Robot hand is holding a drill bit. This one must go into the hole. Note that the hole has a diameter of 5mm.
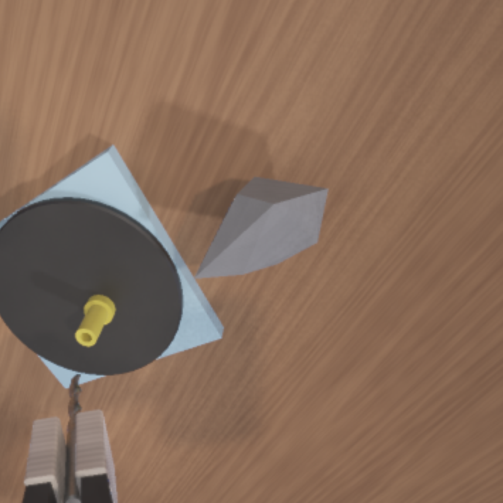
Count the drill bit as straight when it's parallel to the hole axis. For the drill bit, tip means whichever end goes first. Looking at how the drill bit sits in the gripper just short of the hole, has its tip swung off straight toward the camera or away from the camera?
Its tip has swung 21° away from the camera.
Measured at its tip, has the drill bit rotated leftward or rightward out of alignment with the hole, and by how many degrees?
Leftward, 11°
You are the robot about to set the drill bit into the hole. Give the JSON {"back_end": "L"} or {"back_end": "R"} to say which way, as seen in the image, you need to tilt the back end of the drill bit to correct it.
{"back_end": "L"}
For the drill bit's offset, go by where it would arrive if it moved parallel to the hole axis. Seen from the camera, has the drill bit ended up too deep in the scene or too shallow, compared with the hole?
Too shallow
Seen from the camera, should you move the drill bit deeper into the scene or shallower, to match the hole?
Deeper
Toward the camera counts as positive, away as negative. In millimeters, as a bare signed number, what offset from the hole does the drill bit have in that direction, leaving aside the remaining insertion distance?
2.9
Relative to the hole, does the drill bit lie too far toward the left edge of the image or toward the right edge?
It lies too far toward the right edge.
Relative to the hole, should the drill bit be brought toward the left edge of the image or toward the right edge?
It should be brought toward the left edge.
